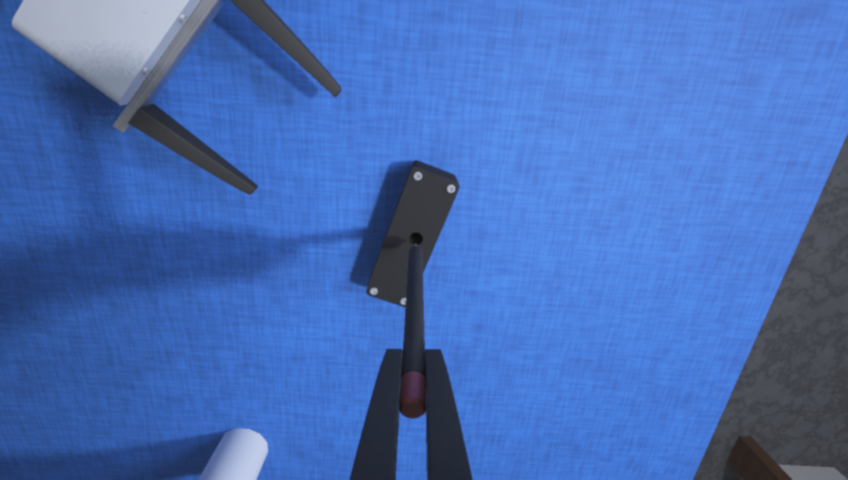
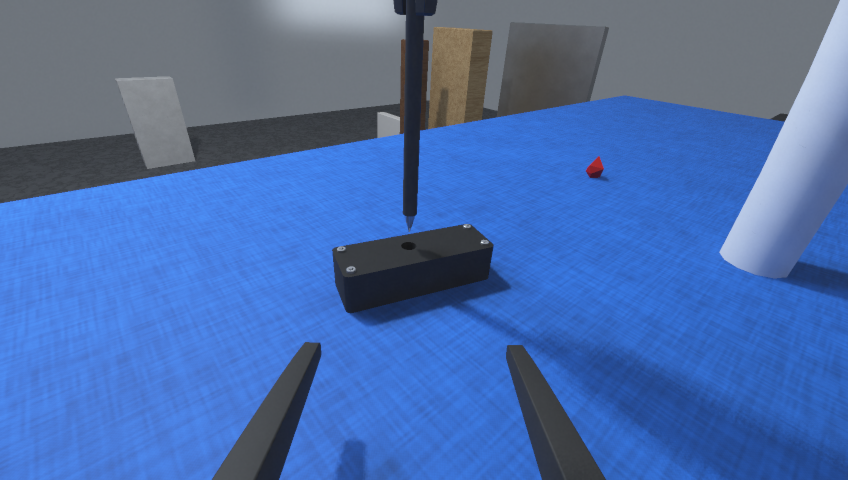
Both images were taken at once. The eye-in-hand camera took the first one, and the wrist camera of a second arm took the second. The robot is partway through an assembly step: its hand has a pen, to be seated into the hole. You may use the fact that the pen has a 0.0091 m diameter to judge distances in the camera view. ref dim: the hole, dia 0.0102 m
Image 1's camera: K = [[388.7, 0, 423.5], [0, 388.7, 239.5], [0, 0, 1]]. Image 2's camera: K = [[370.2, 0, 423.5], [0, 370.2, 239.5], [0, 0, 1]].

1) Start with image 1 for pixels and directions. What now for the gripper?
It's lined up and straight, so slide it straight in.
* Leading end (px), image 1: (415, 244)
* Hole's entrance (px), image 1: (415, 238)
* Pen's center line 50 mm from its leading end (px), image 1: (415, 277)
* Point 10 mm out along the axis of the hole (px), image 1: (415, 244)
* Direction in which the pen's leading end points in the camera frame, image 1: [-0.01, -0.36, 0.93]
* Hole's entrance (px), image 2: (408, 245)
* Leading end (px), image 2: (409, 231)
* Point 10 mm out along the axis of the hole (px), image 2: (409, 232)
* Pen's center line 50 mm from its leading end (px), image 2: (411, 156)
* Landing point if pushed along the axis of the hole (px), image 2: (408, 245)
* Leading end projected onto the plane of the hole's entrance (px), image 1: (416, 239)
